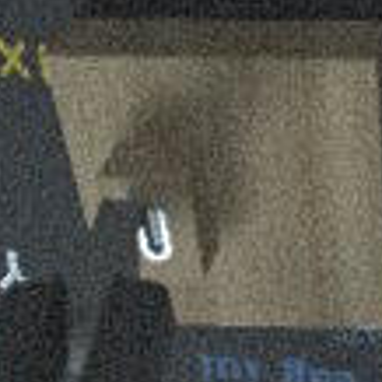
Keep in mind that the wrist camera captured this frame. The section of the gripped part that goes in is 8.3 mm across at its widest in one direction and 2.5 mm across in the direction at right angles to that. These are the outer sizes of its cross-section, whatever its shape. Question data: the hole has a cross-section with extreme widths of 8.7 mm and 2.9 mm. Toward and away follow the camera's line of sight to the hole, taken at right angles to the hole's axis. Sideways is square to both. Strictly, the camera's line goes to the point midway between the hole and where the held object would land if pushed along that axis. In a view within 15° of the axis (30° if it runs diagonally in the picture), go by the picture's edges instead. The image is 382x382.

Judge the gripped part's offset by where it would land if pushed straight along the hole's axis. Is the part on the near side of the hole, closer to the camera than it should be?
Yes

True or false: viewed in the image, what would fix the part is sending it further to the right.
True

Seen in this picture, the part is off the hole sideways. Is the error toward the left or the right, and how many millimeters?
Toward the left, 4 mm

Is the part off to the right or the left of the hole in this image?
The left

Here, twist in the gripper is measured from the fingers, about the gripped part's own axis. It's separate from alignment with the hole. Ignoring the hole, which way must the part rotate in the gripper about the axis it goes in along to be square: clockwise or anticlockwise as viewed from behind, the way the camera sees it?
anticlockwise

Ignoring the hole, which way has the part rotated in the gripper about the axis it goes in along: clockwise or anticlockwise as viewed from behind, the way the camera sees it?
clockwise

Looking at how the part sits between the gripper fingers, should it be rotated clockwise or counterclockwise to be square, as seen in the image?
Counterclockwise

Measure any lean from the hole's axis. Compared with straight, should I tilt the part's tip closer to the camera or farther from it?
Farther from the camera.

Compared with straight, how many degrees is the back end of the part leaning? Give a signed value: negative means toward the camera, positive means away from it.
+3°

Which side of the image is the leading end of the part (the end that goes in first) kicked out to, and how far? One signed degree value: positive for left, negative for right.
5°

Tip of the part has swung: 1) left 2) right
1

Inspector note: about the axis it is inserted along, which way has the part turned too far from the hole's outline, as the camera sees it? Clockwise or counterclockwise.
clockwise

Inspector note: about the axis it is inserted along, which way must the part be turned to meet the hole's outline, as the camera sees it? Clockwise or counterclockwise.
counterclockwise
